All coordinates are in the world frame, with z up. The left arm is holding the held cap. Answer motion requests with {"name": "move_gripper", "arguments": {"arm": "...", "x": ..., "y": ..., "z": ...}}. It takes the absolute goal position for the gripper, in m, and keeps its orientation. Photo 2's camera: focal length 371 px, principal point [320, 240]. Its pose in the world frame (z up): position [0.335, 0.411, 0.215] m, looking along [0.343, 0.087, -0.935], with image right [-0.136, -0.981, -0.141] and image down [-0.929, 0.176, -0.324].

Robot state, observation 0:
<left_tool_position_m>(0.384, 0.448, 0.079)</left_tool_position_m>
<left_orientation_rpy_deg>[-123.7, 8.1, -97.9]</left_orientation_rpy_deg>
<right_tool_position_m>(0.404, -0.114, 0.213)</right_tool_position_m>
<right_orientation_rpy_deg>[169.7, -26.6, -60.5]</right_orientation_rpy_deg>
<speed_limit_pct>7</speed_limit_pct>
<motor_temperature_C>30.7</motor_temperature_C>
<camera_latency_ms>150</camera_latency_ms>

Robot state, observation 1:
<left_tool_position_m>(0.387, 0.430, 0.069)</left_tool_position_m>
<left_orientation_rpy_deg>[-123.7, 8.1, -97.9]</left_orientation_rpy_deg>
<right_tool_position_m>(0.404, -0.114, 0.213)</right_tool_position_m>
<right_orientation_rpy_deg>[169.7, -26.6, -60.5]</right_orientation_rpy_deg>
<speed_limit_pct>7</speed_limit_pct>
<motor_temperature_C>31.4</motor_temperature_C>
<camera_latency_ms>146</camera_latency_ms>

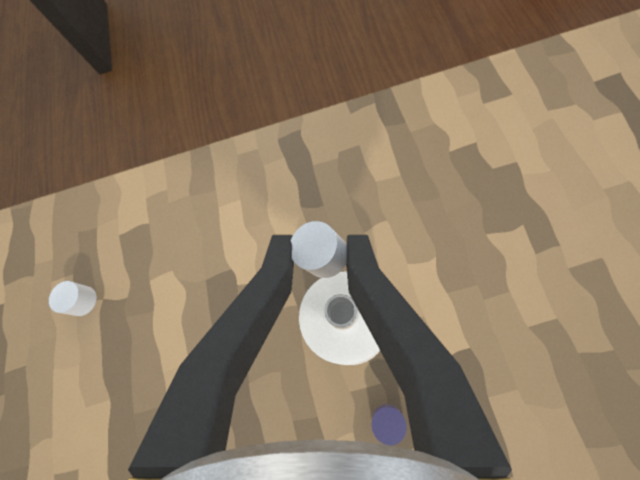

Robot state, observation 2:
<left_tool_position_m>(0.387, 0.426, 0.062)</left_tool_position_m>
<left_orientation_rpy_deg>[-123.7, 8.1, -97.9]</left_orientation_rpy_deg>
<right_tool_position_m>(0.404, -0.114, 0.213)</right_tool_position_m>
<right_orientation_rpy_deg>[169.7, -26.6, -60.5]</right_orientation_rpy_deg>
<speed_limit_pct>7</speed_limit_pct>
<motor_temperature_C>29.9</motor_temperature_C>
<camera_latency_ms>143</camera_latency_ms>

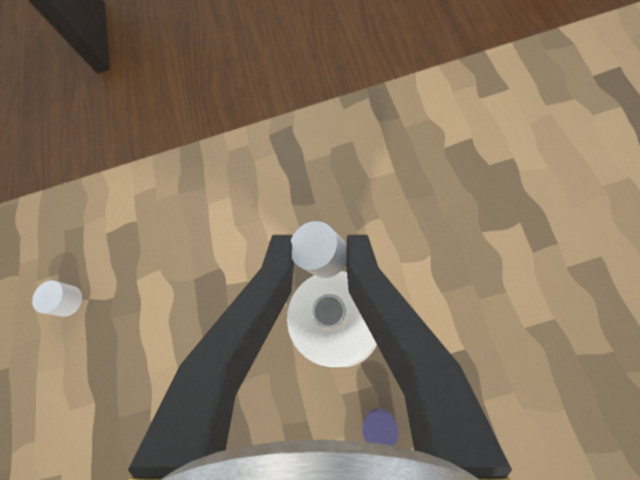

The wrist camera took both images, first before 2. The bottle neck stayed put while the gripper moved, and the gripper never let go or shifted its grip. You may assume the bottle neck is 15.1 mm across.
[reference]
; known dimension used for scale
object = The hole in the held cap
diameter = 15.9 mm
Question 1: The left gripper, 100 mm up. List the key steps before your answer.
Now at (0.387, 0.426, 0.062)
Move by (0.000, 0.000, 0.100)
x: 0.387 + 0.000 = 0.387
y: 0.426 + 0.000 = 0.426
z: 0.062 + 0.100 = 0.162
Answer: {"name": "move_gripper", "arguments": {"arm": "left", "x": 0.387, "y": 0.426, "z": 0.162}}
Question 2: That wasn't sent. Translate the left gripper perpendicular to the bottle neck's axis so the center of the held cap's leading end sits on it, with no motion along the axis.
{"name": "move_gripper", "arguments": {"arm": "left", "x": 0.363, "y": 0.429, "z": 0.062}}
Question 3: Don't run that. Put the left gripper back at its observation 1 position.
{"name": "move_gripper", "arguments": {"arm": "left", "x": 0.387, "y": 0.430, "z": 0.069}}
